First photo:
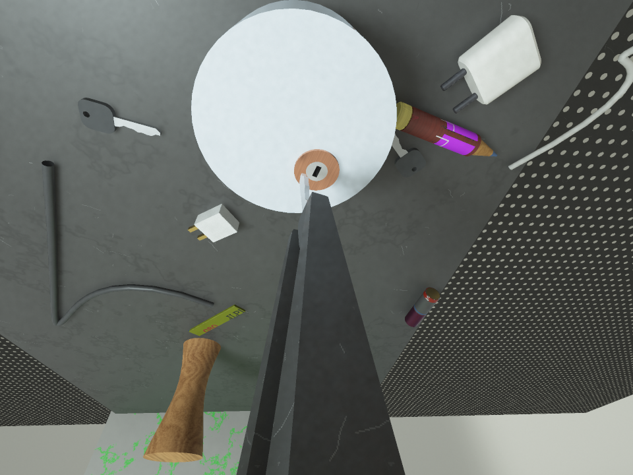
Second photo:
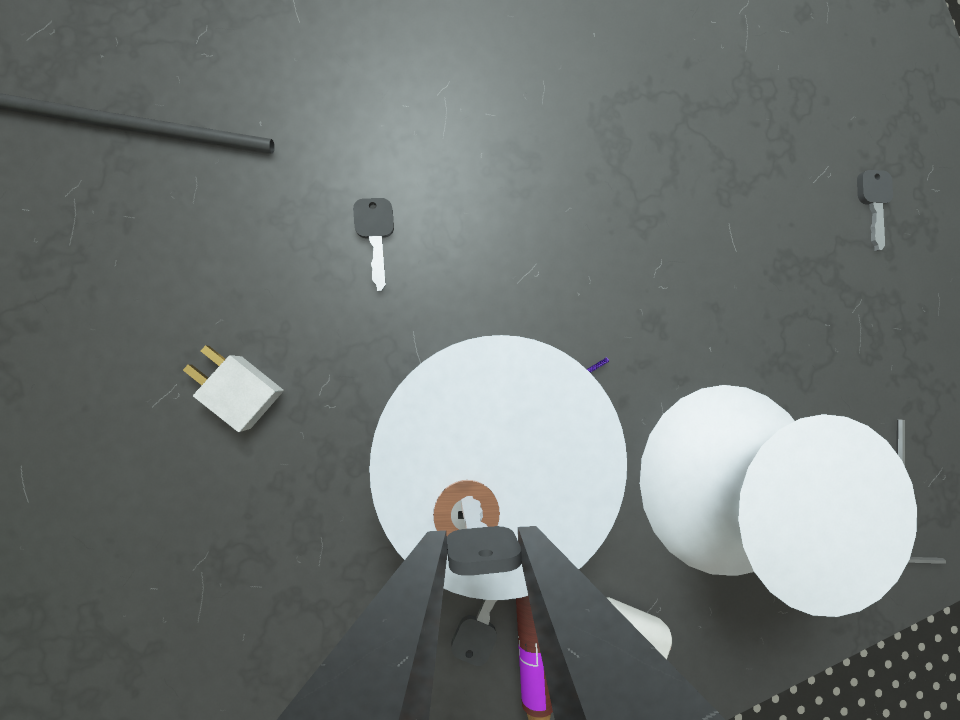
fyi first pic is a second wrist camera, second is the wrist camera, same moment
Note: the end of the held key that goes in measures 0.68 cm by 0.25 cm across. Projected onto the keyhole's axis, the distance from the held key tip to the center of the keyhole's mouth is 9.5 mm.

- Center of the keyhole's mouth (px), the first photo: (316,171)
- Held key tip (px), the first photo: (303,175)
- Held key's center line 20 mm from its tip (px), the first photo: (306,197)
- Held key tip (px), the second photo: (469,499)
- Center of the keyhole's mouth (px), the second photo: (466,514)
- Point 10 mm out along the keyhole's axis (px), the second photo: (469,523)
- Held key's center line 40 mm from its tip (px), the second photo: (483,549)
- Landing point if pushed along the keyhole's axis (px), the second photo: (467,492)
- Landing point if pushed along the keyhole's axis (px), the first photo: (303,166)
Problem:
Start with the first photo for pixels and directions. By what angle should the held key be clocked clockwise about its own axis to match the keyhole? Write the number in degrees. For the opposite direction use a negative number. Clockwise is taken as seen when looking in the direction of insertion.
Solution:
3
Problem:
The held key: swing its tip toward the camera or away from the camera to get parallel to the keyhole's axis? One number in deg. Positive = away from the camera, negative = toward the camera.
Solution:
2
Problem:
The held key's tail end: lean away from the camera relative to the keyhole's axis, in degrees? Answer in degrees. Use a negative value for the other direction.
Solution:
2
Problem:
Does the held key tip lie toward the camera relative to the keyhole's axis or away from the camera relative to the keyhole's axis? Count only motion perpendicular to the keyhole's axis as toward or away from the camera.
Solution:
Toward
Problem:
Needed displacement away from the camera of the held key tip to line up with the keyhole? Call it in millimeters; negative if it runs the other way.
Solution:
4
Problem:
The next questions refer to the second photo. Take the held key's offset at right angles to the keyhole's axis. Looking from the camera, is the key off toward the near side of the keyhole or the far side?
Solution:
Near side
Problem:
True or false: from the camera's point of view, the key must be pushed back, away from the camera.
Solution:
True
